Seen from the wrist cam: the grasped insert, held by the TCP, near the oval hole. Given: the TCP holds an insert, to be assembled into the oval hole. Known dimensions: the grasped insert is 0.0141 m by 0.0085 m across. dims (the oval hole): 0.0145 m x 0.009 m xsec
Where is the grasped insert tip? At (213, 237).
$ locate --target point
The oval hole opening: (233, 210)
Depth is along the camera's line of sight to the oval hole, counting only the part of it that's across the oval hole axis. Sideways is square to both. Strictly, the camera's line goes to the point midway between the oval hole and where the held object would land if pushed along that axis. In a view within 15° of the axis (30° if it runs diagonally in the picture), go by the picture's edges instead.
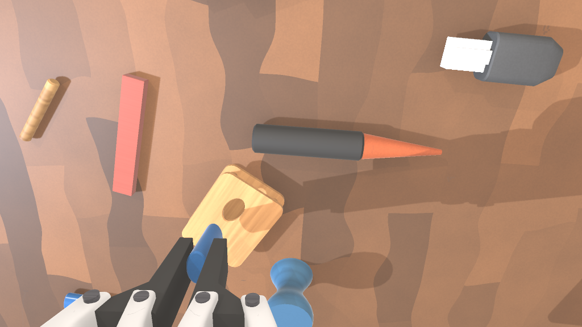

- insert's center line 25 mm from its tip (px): (199, 263)
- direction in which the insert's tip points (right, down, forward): [0.02, -0.22, 0.98]
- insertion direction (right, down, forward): [0.06, -0.40, 0.92]
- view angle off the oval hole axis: 34°
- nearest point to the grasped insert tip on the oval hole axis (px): (228, 222)
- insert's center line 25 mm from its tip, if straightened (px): (197, 273)
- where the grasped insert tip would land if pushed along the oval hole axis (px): (219, 224)
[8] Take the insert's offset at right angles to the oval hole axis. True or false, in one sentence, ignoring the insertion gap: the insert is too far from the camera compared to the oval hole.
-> True, it is too far from the camera.
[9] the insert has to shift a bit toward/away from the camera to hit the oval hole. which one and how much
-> toward, 10.6 mm
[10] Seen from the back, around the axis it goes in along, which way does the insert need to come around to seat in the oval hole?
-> Clockwise
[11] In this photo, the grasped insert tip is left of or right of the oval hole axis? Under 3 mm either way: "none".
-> left
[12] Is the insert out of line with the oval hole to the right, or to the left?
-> left
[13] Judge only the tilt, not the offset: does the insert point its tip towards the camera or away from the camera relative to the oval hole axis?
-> away
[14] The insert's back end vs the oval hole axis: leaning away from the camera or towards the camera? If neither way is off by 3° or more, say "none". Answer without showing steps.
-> towards
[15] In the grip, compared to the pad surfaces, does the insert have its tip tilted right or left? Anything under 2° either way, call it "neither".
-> neither
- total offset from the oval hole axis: 11.2 mm
